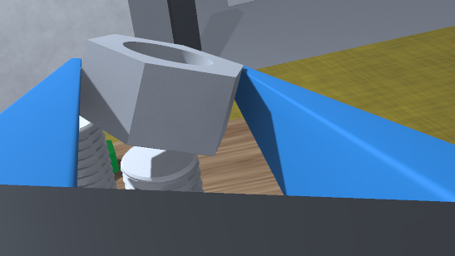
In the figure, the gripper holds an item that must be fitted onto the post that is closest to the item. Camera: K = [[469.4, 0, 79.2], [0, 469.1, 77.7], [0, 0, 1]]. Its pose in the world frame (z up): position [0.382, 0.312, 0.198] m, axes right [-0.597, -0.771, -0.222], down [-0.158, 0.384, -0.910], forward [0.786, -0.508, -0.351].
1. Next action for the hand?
Tilt the item's rear end 22.6° to the left and 8.8° toward the viewer, pivoting on its lower end. Move the item 6.3 mm away from the viewer. Then push it straight on.
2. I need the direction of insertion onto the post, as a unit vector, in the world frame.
[0.00, 0.00, -1.00]
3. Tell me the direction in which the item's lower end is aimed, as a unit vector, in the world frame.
[0.14, 0.38, -0.91]
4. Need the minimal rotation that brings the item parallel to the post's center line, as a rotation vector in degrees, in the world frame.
[-23, 9, 0]
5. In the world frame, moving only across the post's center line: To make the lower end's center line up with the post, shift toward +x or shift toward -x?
+x
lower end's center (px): [150, 123]
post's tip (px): [158, 156]
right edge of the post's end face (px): [194, 150]
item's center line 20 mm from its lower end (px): [167, 54]
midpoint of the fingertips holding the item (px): [154, 71]
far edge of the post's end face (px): [154, 138]
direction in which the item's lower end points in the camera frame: [-0.18, 0.95, 0.24]
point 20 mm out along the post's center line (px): [146, 97]
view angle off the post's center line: 58.3°
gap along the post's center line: 14.8 mm
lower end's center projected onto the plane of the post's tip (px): [159, 167]
